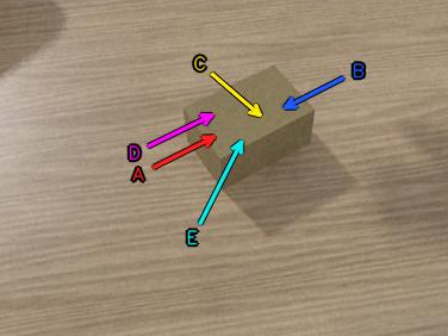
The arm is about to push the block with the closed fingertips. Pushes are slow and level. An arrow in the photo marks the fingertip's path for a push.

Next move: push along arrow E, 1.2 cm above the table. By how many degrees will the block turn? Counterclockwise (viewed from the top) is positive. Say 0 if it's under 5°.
0

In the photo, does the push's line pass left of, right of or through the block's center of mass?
Through it

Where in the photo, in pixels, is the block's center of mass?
[248, 126]

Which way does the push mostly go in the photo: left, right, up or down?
up

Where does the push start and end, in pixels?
From [200, 223] to [241, 142]
